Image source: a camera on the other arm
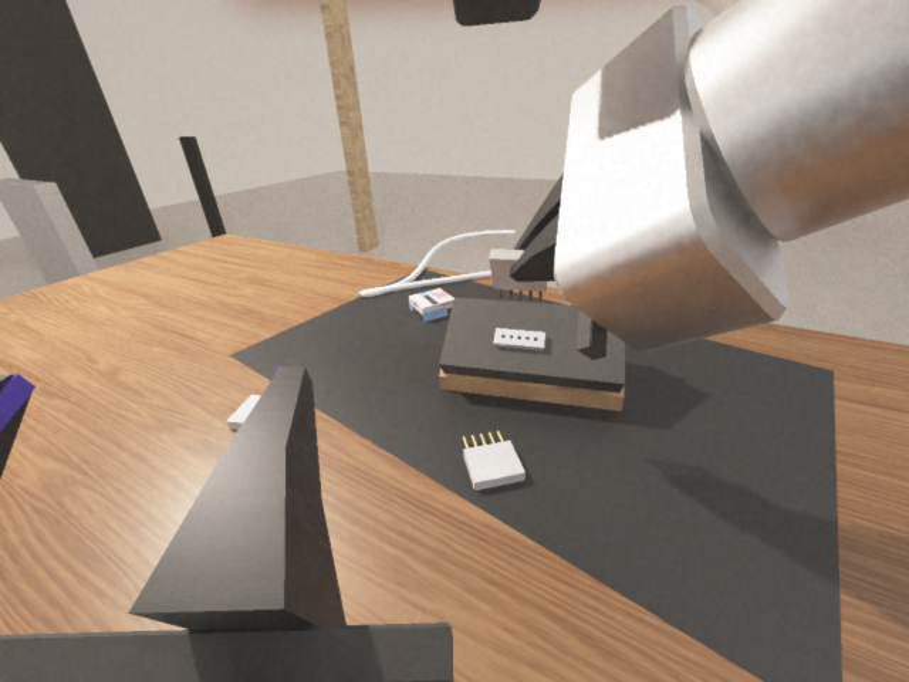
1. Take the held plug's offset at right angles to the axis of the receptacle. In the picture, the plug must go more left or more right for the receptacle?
More left
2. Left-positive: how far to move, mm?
2 mm
